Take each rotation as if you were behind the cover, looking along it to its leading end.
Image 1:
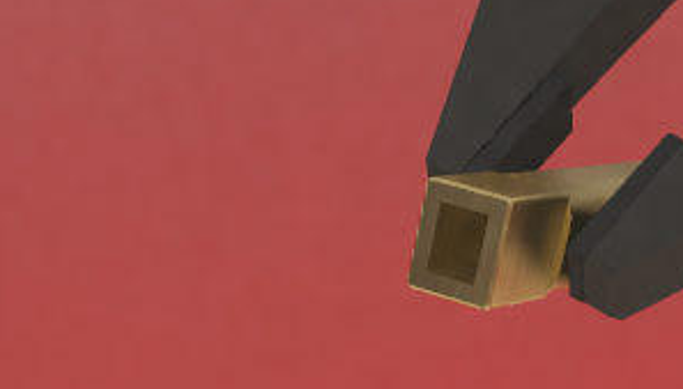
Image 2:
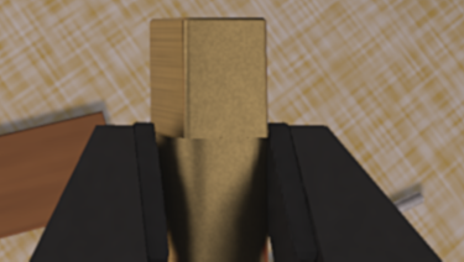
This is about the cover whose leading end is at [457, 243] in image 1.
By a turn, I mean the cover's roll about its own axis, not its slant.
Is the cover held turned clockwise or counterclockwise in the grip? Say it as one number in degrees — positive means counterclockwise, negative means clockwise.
-13

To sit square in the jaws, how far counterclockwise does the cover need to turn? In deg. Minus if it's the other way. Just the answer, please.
13
